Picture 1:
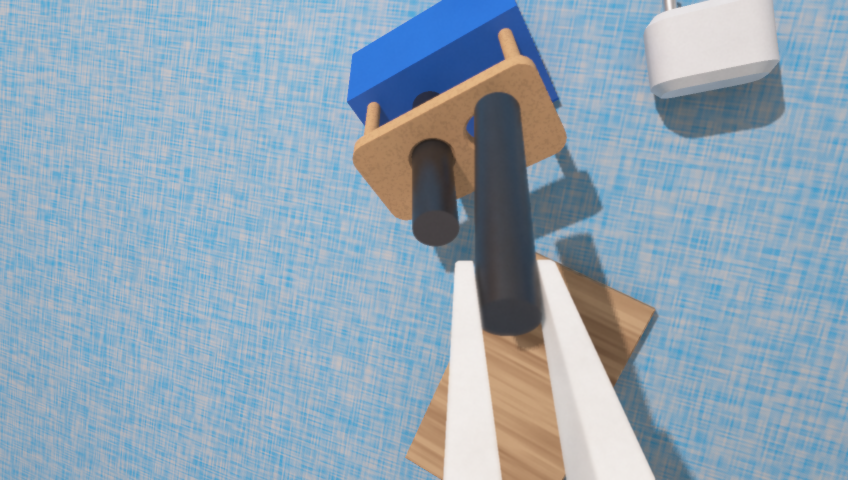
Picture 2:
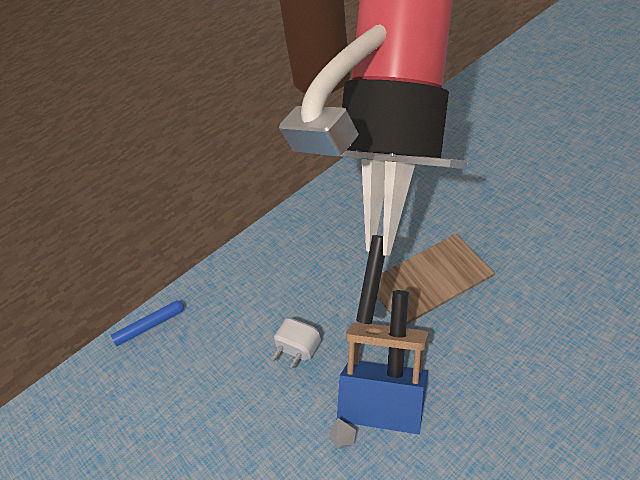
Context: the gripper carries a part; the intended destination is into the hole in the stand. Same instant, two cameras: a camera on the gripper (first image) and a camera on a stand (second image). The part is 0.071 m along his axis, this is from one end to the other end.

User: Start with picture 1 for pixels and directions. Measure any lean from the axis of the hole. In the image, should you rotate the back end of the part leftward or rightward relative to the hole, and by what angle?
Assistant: Rightward, 6°

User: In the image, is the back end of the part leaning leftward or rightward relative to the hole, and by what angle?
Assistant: Leftward, 6°

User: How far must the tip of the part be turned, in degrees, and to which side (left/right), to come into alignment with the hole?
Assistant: 6 degrees, left

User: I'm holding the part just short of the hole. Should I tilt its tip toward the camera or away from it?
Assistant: Away from the camera.

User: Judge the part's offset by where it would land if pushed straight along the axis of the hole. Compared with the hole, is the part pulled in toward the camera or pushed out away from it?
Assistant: Pulled in

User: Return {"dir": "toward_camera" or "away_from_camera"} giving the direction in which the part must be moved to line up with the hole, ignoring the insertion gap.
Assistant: {"dir": "away_from_camera"}

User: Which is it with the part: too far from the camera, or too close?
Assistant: Too close to the camera, 11.8 mm.

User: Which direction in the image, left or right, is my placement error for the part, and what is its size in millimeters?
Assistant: Right, 3.9 mm
